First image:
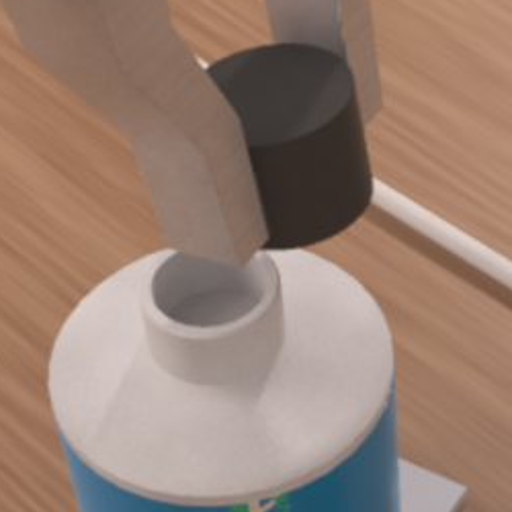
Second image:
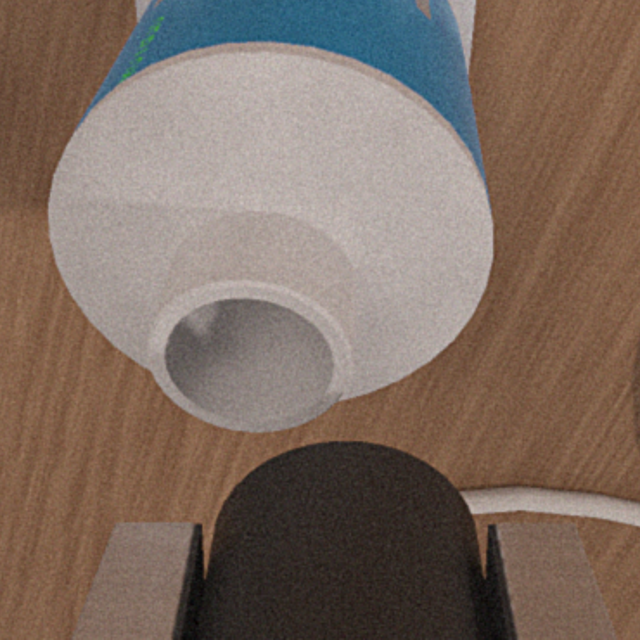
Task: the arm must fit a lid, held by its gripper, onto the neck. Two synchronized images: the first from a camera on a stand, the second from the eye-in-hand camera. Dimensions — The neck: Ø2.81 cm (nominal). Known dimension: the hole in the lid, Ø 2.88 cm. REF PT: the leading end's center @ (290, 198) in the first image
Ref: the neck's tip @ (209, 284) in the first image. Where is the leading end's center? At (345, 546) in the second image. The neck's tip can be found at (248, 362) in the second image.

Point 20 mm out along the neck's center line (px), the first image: (197, 209)
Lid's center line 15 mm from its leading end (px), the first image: (275, 133)
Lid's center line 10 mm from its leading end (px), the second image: (344, 629)
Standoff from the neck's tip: 16.4 mm
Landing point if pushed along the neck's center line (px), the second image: (350, 427)
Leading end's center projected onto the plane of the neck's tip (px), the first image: (296, 259)

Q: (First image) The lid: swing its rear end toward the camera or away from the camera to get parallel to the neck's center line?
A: Toward

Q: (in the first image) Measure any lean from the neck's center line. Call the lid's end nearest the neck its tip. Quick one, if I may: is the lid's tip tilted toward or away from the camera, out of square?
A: Toward

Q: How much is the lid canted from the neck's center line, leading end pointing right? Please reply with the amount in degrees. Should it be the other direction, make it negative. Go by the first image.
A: 5

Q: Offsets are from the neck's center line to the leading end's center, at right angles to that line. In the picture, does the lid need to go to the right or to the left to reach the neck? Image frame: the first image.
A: It needs to go to the left.

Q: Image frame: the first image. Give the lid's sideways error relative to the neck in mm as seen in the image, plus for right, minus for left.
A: +17.7 mm

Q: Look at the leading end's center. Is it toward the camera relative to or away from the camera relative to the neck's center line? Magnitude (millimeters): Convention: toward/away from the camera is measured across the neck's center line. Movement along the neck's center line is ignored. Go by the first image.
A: 4.0 mm away

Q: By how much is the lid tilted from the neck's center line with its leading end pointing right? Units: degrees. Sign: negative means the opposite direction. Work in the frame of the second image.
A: -1

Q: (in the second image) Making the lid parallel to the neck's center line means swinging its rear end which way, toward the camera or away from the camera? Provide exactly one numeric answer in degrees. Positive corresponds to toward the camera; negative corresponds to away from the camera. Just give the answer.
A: -9

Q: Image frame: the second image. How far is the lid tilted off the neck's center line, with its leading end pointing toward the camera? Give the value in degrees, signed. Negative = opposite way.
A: -9
